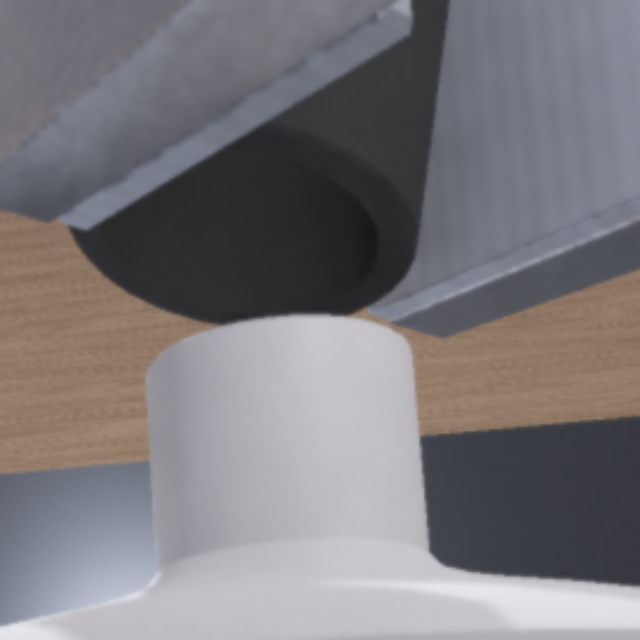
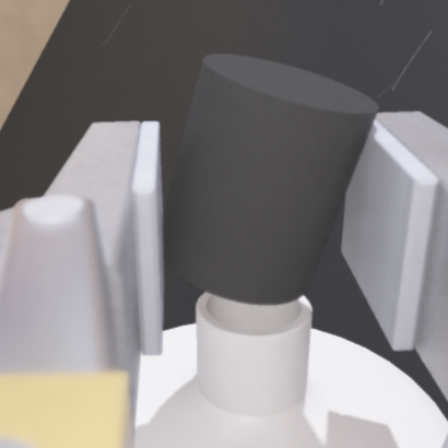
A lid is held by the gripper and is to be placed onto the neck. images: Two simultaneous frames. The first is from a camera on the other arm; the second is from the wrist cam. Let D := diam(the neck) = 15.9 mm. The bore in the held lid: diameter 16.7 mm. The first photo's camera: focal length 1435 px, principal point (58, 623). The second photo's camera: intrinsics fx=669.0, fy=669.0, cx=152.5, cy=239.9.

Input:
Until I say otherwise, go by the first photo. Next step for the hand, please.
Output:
Tilt the lid's back end 12° left and 10° closer to the camera, pivoting on its leading end. Move the lid 1.8 mm right and 2.5 mm farther from the camera. Then guide it straight on.
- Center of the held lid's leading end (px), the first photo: (237, 238)
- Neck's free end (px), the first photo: (276, 363)
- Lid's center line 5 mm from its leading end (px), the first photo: (249, 168)
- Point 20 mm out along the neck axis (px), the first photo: (255, 59)
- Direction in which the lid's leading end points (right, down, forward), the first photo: [-0.19, 0.93, -0.30]
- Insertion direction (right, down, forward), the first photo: [0.04, 0.98, -0.17]
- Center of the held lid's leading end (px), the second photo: (231, 261)
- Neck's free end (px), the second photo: (253, 305)
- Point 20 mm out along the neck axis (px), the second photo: (256, 167)
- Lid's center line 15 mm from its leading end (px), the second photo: (265, 157)
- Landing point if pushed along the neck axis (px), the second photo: (231, 307)
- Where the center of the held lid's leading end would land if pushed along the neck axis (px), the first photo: (244, 351)
